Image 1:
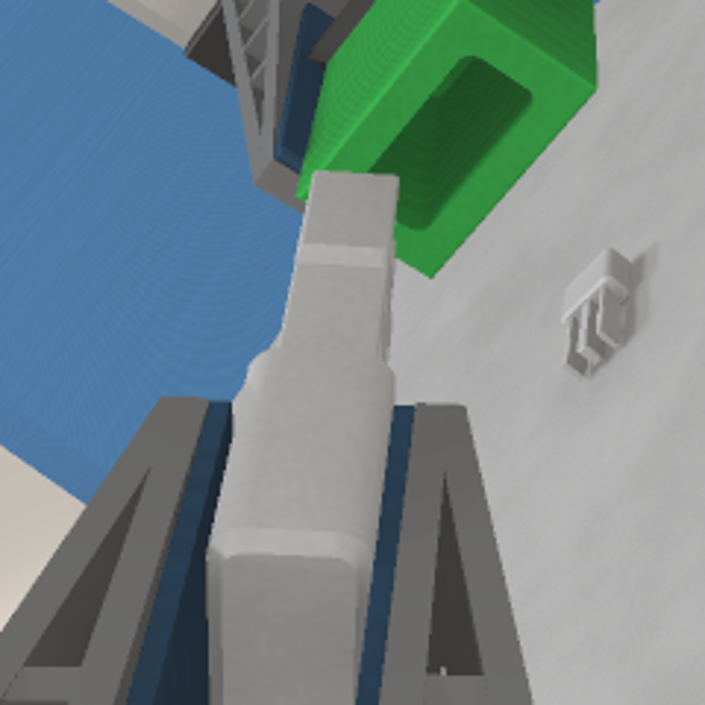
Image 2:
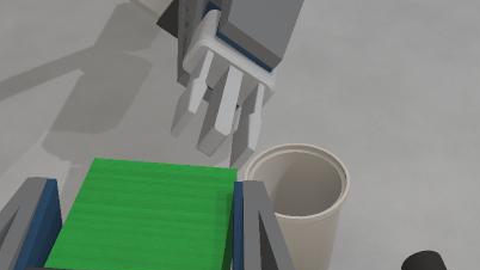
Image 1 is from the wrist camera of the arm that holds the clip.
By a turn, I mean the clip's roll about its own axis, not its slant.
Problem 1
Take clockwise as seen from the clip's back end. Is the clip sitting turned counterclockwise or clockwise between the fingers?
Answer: Clockwise

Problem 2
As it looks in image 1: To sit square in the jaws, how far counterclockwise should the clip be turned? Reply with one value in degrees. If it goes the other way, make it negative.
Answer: +3
